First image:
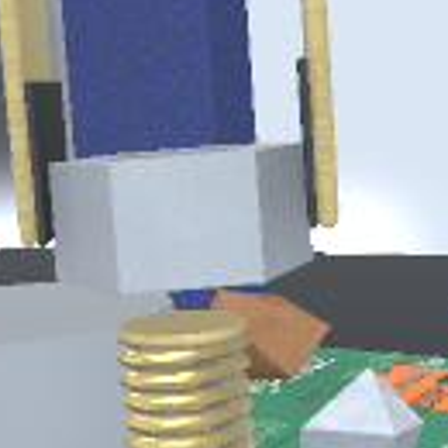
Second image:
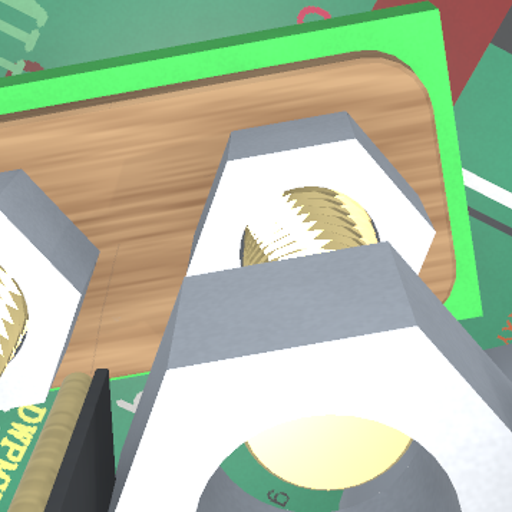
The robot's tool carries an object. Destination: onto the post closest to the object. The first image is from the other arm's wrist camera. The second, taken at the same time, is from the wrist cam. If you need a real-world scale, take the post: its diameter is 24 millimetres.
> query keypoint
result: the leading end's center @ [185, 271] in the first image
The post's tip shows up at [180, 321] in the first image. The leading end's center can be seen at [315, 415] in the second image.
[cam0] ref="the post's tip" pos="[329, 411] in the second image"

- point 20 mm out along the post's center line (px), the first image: [172, 210]
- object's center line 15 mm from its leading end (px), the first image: [178, 184]
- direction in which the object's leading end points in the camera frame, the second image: [-0.03, -0.23, 0.97]
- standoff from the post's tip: 10.0 mm
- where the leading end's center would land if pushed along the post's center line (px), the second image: [311, 371]
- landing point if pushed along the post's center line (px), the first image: [189, 328]

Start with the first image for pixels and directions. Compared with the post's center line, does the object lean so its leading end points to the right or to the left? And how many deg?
0 degrees

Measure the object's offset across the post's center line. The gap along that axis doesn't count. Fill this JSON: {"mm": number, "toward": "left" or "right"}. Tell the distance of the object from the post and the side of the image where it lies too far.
{"mm": 1.4, "toward": "right"}

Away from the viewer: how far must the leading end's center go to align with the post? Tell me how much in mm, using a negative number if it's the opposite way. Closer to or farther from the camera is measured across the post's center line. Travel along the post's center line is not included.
5.7

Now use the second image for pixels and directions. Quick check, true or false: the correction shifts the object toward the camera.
False

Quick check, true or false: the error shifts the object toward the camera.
True
